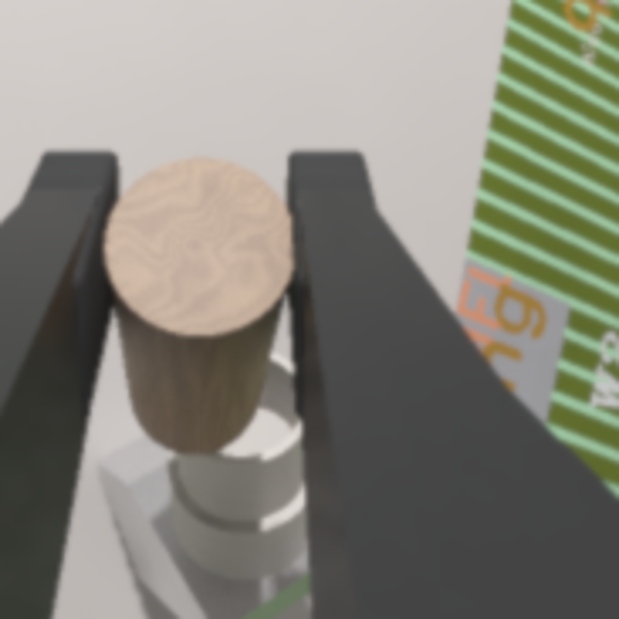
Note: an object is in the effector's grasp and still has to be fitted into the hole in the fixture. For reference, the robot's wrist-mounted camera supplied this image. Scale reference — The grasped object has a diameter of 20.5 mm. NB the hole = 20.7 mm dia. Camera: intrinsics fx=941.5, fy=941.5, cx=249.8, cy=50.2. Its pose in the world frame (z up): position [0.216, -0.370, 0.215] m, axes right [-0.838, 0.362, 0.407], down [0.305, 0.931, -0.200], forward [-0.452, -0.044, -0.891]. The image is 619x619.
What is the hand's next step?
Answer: Swing the object's tail end 2.7 deg to the left and 22.5 deg away from the viewer, pivoting on its tip. Shift the object 7 mm to the right and 8 mm away from the viewer. Then push it straight in.
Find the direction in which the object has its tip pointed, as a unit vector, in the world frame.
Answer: [-0.14, 0.48, -0.87]
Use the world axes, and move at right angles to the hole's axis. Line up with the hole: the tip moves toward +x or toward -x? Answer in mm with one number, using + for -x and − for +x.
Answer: +10
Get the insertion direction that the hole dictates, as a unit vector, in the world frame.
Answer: [0.00, 0.77, -0.64]
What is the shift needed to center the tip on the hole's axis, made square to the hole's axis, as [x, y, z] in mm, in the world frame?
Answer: [-10.4, -2.4, -2.8]
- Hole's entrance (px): (241, 401)
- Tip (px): (195, 385)
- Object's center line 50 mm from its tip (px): (200, 254)
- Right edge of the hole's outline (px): (302, 397)
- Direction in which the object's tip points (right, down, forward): [-0.06, 0.58, 0.81]
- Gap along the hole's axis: 16 mm
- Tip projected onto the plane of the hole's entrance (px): (200, 447)
